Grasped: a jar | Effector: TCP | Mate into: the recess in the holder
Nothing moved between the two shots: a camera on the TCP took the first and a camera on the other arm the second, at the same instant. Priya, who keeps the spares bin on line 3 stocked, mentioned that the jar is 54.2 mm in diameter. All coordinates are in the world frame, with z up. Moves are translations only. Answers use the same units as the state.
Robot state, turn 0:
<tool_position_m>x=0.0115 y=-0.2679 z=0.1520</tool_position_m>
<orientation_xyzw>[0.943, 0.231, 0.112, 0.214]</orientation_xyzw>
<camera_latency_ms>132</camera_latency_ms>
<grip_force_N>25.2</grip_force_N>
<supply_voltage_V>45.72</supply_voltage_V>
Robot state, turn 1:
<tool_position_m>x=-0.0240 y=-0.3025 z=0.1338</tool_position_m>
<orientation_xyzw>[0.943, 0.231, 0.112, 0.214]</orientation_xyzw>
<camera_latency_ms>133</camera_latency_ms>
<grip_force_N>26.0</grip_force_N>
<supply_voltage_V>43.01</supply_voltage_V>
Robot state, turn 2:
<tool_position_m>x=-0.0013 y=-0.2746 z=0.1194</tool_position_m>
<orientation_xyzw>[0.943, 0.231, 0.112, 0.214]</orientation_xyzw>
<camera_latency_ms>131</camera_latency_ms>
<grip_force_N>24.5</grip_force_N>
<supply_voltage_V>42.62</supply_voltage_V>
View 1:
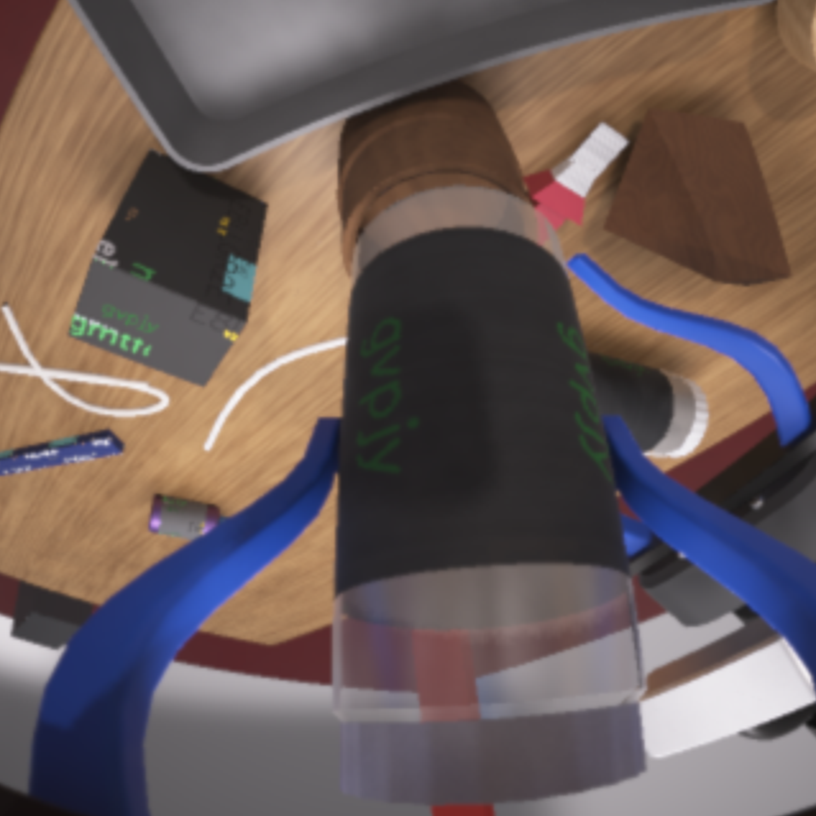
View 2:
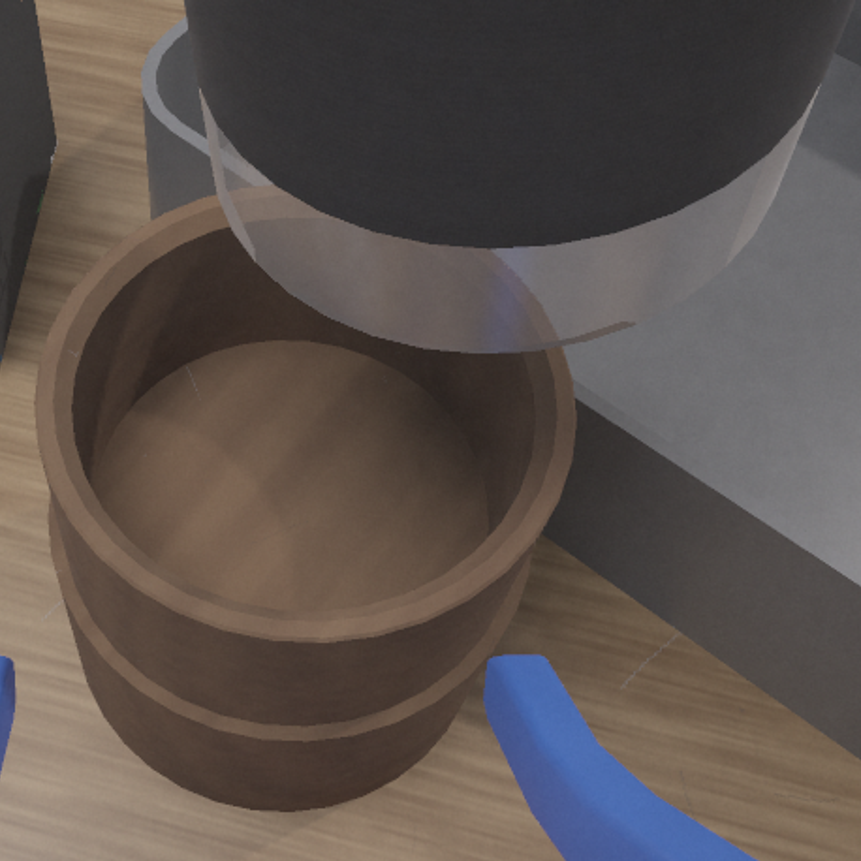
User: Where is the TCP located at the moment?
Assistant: x=-0.0013 y=-0.2746 z=0.1194

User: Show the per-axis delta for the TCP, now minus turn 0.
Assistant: x=-0.0128 y=-0.0067 z=-0.0326
